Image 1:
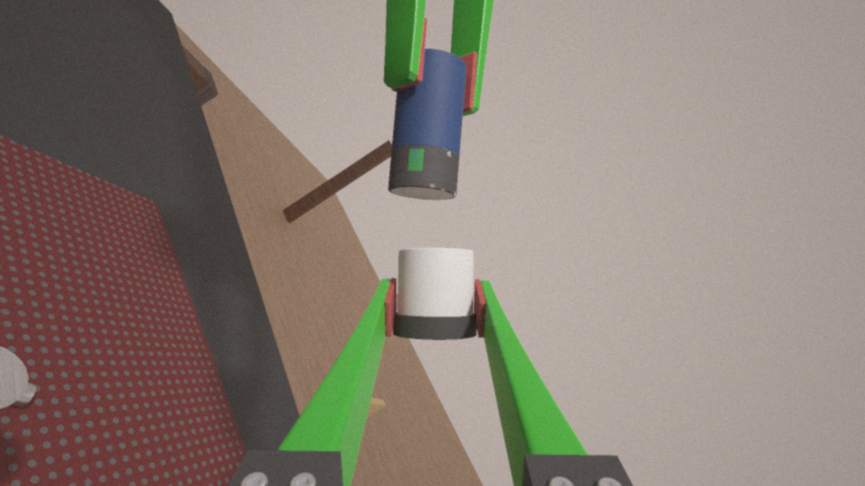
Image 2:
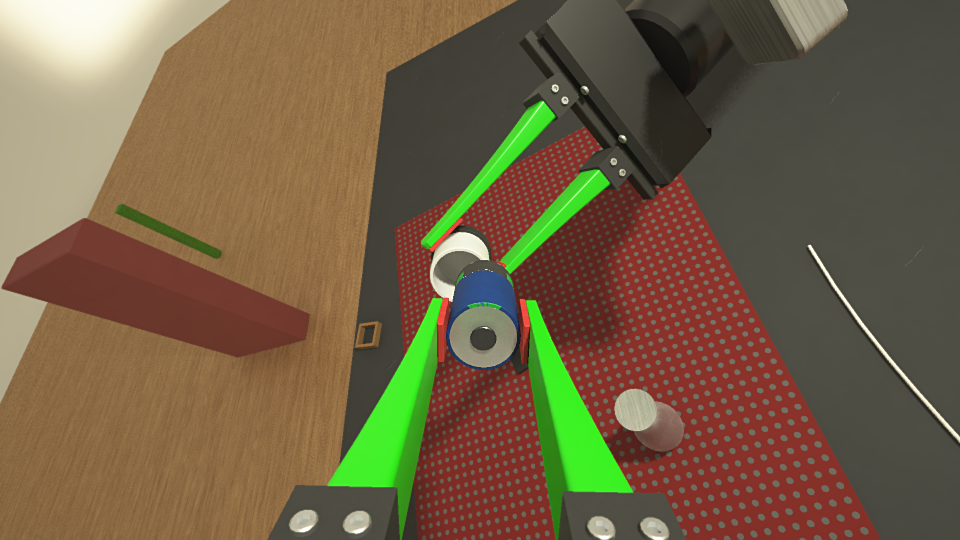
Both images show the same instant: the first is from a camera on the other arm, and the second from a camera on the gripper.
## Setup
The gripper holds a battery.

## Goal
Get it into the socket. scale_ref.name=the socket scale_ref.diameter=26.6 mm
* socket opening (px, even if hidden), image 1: (436, 251)
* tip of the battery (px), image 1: (422, 194)
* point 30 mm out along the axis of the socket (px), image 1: (437, 177)
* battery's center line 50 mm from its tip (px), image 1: (432, 66)
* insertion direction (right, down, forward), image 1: [-0.02, 1.00, -0.08]
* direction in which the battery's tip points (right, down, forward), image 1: [-0.08, 1.00, -0.06]
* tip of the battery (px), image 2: (484, 287)
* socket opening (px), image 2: (460, 276)
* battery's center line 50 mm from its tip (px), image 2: (483, 337)
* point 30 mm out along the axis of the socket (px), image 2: (457, 303)
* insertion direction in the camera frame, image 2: [-0.02, -0.38, 0.92]
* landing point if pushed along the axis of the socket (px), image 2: (483, 270)
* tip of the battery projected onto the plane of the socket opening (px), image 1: (421, 248)
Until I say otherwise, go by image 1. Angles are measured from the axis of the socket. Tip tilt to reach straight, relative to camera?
1.6° toward the camera.
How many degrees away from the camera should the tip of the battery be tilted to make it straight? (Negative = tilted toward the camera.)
-1.6°
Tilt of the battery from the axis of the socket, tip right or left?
left
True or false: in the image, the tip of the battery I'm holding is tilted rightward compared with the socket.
False
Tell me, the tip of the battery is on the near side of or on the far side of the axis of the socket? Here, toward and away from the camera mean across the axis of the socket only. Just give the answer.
near side
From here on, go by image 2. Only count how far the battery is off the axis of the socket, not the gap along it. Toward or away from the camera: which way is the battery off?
Toward the camera
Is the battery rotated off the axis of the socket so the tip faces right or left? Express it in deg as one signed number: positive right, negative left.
+1.5
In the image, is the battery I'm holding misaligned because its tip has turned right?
Yes
